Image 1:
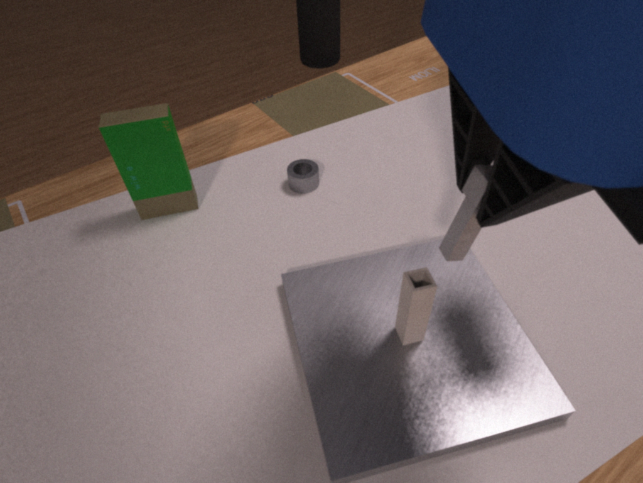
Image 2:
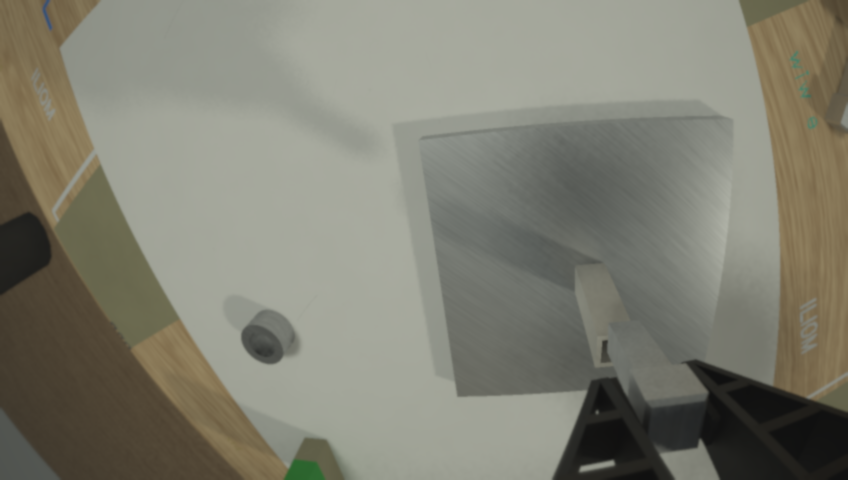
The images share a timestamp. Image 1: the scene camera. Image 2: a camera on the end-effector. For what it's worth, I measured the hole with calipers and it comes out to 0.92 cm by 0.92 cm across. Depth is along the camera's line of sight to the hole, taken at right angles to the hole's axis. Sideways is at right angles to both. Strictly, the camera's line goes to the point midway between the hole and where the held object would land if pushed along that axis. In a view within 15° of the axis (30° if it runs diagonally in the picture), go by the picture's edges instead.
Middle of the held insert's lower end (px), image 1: (450,254)
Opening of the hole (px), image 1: (420,279)
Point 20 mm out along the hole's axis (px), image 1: (425,251)
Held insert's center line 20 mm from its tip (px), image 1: (467,223)
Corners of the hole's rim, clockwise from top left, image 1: (407,274), (425,270), (432,284), (414,288)
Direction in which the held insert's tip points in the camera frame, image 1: [-0.20, 0.72, 0.66]
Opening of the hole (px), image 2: (615,350)
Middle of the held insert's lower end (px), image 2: (622,335)
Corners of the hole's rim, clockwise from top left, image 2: (602,340), (630,337), (627,360), (600,363)
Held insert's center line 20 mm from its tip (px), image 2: (640,366)
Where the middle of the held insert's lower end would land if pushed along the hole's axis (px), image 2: (614,313)
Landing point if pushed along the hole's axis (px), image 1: (446,270)

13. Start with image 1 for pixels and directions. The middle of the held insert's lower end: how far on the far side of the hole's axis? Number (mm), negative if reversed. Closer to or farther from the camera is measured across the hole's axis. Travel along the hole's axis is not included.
9.1

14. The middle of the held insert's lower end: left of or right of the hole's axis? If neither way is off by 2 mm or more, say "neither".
Right

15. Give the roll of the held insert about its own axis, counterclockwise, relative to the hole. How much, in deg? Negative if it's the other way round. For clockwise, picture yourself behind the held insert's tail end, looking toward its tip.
0

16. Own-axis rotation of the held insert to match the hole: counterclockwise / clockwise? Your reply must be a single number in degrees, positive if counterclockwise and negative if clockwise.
0

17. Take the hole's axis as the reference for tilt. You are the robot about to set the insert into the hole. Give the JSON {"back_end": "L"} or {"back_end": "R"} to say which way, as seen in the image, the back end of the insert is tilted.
{"back_end": "R"}

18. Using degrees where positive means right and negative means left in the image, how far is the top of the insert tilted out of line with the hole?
11°

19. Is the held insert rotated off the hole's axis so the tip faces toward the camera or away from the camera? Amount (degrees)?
9° toward

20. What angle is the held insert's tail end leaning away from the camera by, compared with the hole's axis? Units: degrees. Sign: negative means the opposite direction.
9
